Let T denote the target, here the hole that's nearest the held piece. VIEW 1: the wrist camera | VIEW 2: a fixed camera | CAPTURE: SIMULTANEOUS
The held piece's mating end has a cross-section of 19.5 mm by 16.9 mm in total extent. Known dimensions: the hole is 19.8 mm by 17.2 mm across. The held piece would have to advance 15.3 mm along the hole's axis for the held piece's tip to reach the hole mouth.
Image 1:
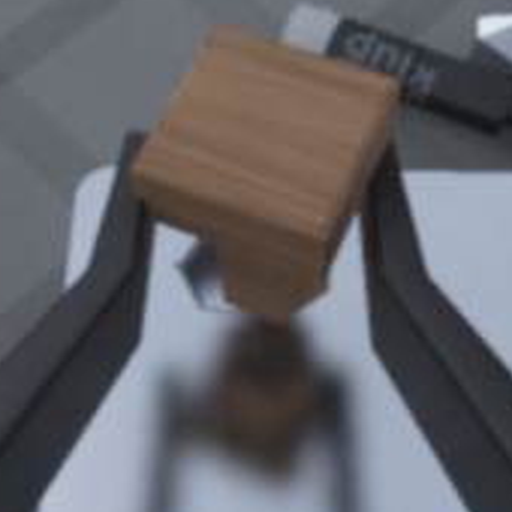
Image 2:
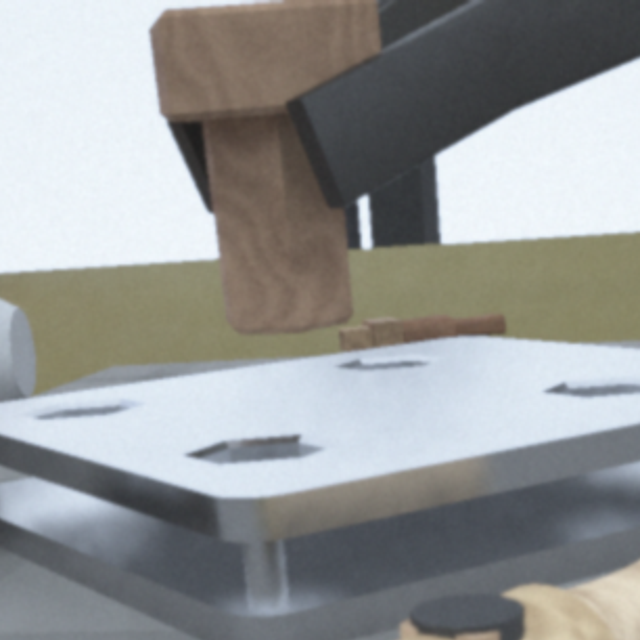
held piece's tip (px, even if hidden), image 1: (273, 273)
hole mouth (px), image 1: (234, 262)
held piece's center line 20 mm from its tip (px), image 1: (270, 207)
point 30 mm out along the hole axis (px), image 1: (232, 173)
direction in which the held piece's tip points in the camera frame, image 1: [0.04, 0.56, 0.83]
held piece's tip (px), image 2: (289, 325)
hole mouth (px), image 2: (262, 448)
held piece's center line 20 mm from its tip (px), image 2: (274, 178)
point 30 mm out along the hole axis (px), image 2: (239, 222)
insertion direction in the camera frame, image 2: [0.07, 0.95, 0.29]
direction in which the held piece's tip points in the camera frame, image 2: [0.08, 0.94, 0.34]
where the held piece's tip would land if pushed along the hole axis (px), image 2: (299, 433)
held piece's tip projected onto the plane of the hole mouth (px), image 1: (271, 313)

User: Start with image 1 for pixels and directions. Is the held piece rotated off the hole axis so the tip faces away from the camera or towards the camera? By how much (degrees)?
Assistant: 2° towards

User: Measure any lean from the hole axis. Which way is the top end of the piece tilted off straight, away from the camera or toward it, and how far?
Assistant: Away from the camera, 2 degrees

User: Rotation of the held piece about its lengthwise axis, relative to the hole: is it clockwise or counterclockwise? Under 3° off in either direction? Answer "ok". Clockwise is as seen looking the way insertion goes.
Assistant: clockwise

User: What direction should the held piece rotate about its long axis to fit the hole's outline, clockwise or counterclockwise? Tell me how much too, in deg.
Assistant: 23° counterclockwise

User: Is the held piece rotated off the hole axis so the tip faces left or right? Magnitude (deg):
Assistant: 2° right

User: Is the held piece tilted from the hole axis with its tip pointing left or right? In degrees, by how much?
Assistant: 2° right

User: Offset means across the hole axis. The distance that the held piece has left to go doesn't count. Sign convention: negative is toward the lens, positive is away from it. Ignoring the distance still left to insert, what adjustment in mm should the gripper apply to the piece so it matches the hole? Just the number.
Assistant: 10

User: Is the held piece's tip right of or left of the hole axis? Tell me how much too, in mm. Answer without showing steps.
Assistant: 7 mm right

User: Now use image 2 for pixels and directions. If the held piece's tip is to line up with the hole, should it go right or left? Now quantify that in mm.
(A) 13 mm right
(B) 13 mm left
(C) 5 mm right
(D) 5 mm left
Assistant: D

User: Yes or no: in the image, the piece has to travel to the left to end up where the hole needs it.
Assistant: Yes
